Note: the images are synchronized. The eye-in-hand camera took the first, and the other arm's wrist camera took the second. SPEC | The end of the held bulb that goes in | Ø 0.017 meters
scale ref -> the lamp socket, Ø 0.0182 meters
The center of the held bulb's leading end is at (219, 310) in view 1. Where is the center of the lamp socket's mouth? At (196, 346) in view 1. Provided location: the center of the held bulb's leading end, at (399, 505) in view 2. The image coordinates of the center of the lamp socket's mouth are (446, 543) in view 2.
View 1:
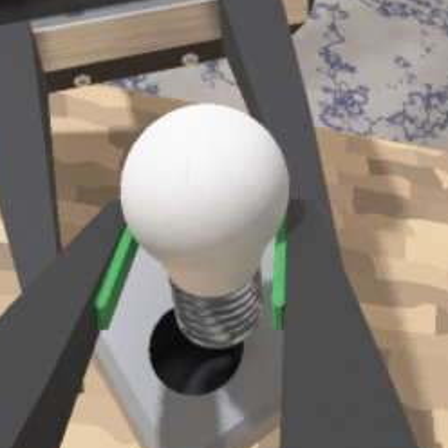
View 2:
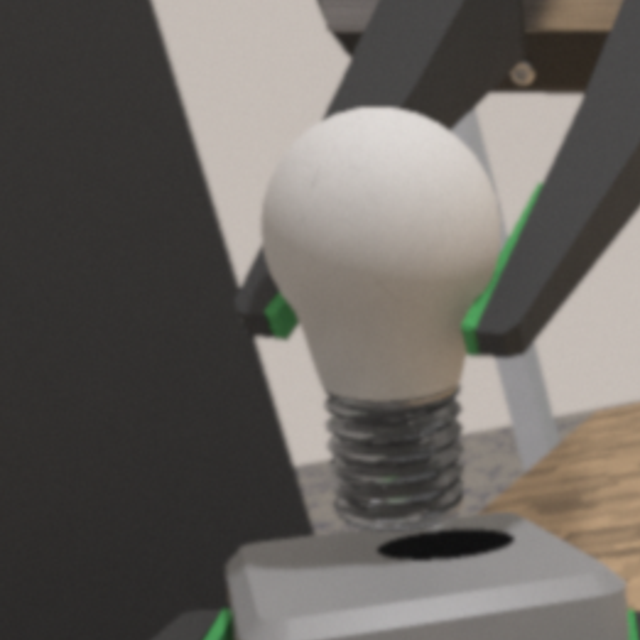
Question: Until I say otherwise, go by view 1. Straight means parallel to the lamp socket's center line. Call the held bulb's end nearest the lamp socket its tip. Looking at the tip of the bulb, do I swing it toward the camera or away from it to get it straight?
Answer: Away
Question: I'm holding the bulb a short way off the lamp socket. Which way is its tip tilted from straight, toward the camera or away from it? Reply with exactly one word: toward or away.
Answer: toward
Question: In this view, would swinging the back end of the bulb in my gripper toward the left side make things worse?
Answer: Yes
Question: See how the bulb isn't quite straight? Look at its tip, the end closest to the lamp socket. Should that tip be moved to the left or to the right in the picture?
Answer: Left
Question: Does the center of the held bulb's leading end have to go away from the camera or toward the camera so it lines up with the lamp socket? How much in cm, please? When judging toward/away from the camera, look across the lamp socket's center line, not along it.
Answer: Toward, 0.50 cm
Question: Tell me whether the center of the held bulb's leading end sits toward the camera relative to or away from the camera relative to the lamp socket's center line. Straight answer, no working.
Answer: Away
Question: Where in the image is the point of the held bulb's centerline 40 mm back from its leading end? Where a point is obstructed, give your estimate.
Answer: (203, 165)
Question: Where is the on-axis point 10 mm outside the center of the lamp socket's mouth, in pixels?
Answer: (197, 327)
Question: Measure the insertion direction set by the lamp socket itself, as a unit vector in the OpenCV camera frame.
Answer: [-0.13, 0.63, 0.77]
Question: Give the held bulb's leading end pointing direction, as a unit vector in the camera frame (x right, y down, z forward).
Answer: [0.00, 0.78, 0.63]
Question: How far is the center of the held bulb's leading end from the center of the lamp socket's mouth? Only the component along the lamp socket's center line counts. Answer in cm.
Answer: 0.61 cm
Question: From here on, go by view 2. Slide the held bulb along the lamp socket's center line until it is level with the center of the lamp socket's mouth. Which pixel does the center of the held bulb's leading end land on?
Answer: (403, 552)
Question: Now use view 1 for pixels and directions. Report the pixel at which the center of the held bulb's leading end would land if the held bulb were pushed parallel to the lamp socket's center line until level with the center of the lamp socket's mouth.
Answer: (218, 321)
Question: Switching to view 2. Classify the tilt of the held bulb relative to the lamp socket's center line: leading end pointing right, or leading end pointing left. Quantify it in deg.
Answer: Left, 1°
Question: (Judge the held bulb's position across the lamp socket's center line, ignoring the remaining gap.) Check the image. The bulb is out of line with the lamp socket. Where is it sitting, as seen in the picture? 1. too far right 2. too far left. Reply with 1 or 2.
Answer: 2
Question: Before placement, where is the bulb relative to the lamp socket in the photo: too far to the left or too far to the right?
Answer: It's too far to the left.
